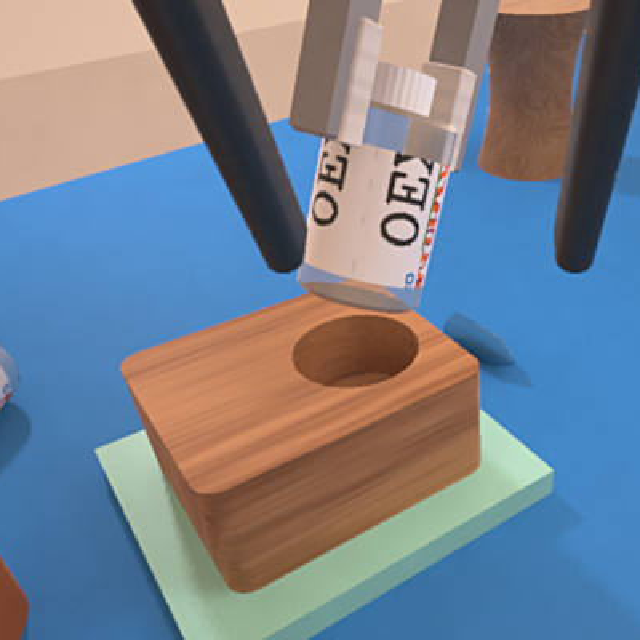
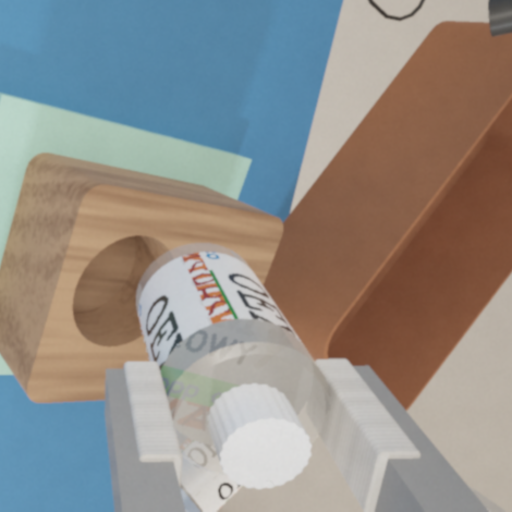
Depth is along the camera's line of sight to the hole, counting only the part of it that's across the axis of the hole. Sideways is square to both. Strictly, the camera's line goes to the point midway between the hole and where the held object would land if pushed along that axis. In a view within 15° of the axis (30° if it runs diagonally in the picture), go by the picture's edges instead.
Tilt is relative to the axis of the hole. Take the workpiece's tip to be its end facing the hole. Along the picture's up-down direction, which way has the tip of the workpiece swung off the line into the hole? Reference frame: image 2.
Upward
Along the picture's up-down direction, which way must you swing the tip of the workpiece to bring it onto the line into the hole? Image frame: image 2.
Downward
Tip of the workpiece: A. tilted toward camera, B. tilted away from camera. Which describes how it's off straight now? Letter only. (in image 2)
B
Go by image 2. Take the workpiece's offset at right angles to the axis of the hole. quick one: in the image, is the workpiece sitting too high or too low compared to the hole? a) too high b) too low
a
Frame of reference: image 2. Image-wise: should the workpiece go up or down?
Down
